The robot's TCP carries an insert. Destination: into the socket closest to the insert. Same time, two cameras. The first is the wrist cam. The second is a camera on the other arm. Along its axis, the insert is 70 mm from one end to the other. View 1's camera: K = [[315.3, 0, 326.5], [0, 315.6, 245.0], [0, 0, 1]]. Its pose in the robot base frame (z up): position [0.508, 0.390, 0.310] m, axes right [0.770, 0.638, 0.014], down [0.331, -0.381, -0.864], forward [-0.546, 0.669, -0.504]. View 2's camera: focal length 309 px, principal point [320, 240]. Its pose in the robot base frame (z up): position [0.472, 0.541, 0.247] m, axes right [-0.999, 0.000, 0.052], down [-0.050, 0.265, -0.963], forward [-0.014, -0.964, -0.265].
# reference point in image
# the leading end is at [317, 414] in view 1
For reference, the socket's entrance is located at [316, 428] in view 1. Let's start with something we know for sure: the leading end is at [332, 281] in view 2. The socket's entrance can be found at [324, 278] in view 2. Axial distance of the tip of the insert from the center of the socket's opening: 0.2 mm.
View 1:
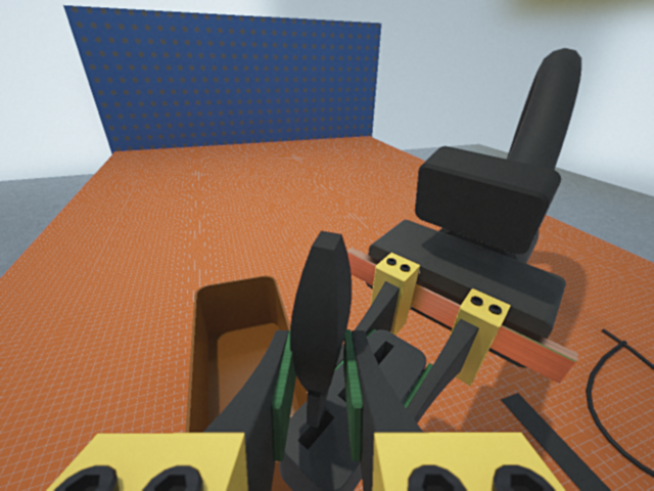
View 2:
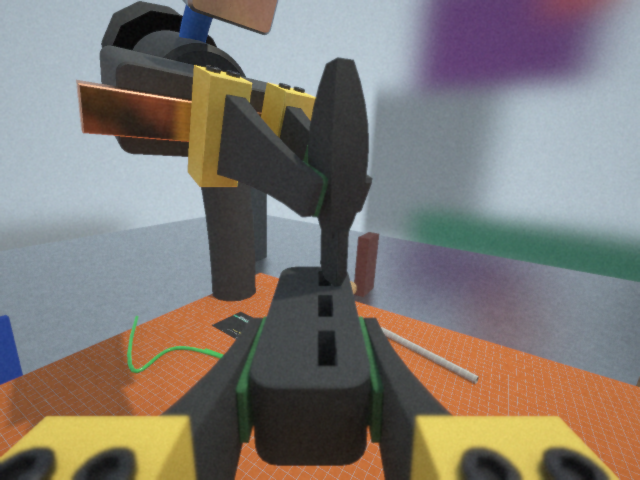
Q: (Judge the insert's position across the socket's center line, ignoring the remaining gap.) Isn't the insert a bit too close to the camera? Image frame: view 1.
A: No
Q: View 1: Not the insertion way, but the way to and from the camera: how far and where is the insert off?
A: 4.6 mm too far from the camera
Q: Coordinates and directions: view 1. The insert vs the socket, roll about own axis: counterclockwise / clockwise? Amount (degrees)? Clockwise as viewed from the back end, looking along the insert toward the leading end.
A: 24° counterclockwise
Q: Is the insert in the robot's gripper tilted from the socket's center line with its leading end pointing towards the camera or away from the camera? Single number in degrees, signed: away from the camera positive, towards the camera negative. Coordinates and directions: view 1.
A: -1
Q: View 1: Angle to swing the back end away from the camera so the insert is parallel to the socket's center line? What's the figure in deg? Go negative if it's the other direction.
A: -1
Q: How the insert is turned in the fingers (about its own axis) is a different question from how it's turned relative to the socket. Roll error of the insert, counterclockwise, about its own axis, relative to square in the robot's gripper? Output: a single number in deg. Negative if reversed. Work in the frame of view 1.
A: -15
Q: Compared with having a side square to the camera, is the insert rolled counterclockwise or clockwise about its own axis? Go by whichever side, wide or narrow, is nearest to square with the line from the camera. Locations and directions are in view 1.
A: clockwise
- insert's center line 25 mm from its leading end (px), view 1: [320, 367]
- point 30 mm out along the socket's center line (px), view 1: [321, 371]
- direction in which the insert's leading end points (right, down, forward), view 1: [-0.05, 0.86, 0.51]
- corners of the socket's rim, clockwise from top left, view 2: [318, 271], [330, 271], [331, 286], [318, 286]
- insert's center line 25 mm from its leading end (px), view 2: [334, 212]
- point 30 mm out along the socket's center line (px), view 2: [324, 197]
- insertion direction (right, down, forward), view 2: [0.00, 0.96, 0.27]
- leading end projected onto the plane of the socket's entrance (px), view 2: [332, 282]
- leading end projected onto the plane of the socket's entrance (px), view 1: [317, 415]
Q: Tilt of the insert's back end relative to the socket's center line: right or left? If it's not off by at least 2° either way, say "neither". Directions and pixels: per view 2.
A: neither
